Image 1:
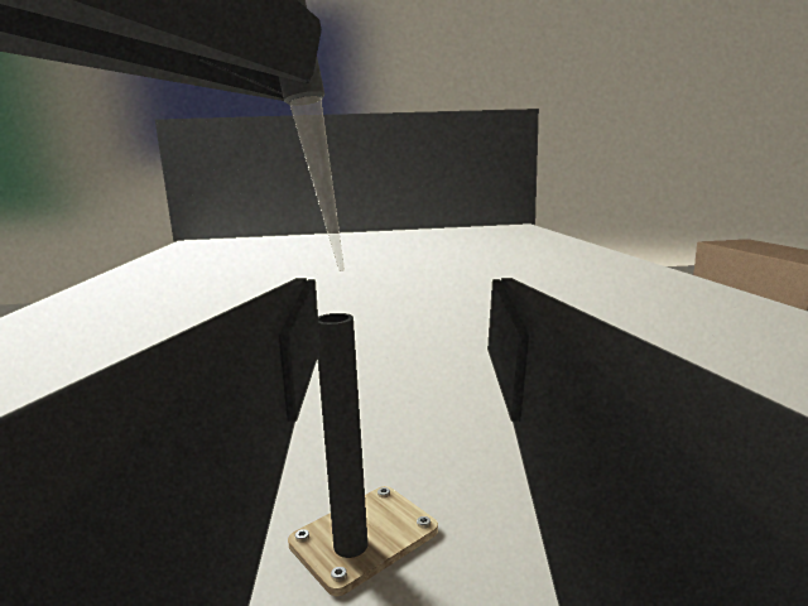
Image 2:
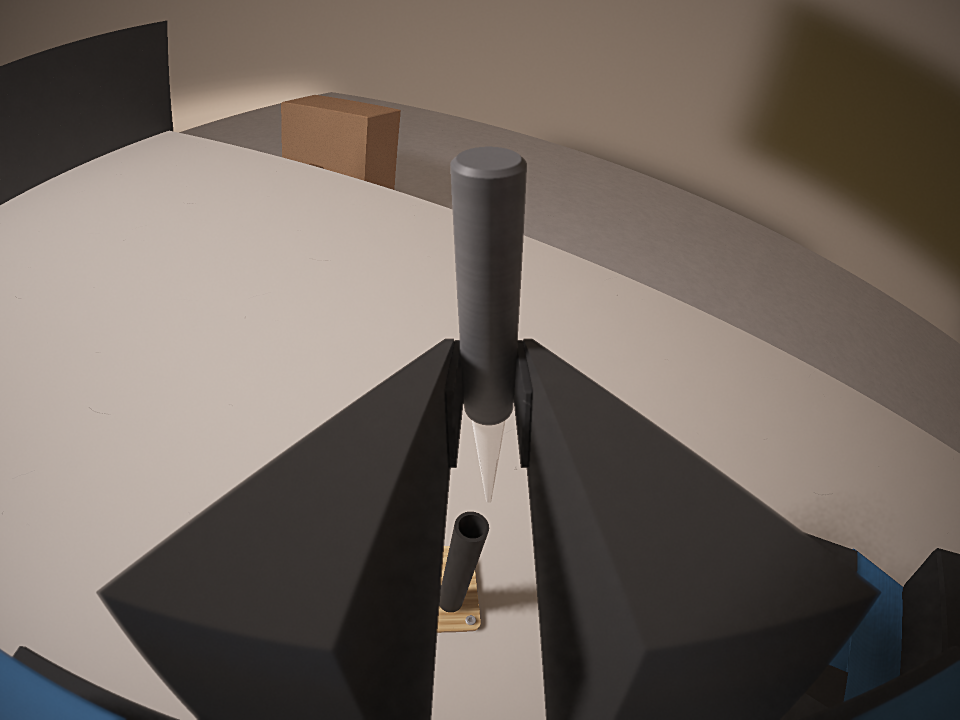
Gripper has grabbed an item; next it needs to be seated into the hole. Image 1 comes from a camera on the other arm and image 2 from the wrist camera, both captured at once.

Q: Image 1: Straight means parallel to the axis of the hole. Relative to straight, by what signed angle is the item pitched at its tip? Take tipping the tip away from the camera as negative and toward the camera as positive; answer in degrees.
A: +6°
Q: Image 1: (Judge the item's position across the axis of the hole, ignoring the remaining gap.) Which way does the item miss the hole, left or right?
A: right
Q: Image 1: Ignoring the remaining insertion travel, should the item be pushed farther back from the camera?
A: Yes.
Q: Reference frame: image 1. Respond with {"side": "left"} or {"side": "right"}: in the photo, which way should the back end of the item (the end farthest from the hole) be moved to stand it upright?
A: {"side": "right"}
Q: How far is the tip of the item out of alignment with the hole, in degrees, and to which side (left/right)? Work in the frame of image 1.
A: 8 degrees, right
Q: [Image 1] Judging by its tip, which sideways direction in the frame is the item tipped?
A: Right
